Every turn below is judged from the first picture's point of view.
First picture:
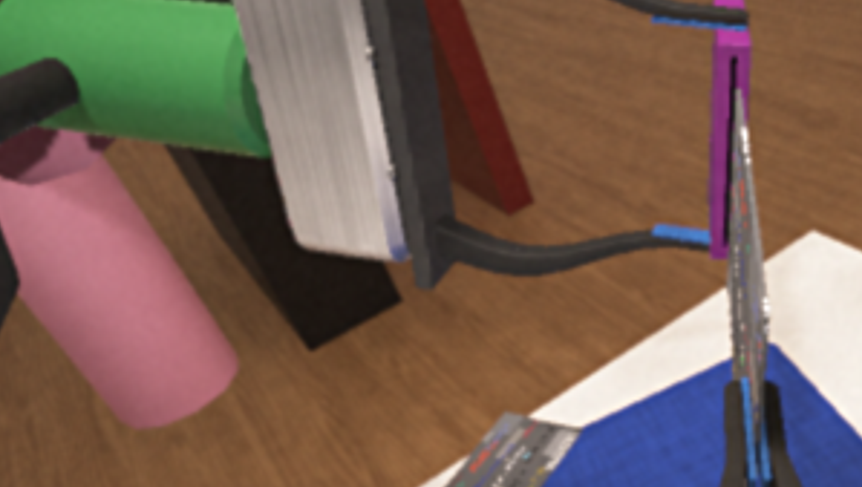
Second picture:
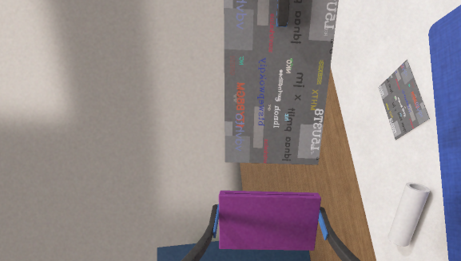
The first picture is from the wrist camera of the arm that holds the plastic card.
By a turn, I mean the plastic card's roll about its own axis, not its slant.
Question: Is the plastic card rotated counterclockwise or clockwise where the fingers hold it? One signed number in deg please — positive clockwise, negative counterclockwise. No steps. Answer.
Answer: 0
